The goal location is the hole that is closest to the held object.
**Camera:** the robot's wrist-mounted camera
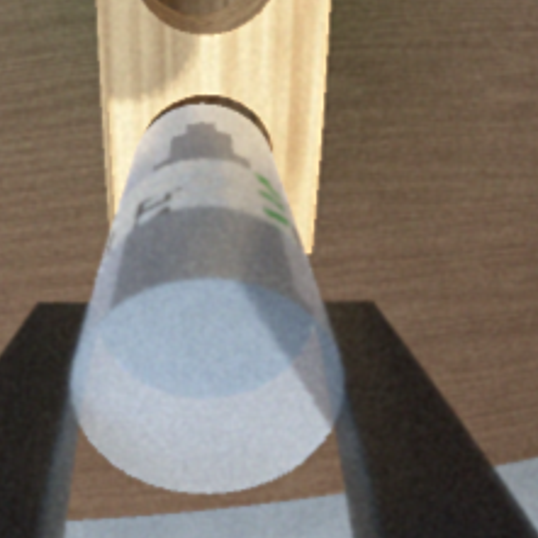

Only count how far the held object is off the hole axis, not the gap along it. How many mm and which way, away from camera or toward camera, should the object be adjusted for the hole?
2.2 mm away from the camera.
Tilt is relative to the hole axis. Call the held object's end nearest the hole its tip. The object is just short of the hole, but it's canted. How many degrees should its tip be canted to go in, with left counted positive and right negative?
+2.8°
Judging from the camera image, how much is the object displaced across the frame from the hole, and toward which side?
1.1 mm toward the left
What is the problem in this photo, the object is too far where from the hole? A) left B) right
A
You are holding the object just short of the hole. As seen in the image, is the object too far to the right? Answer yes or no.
No
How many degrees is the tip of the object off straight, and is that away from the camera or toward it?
3.4°, away from the camera
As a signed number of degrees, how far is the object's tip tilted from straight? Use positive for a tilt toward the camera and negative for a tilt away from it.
-3.4°
